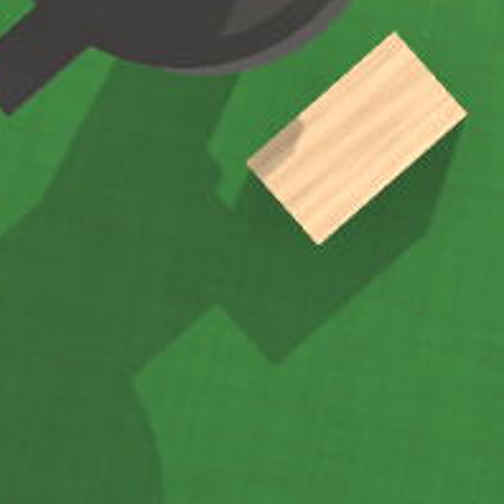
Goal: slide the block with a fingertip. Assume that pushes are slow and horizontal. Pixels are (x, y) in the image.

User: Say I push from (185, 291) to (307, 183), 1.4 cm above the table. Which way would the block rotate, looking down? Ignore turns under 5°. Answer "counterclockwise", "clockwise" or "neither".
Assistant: neither
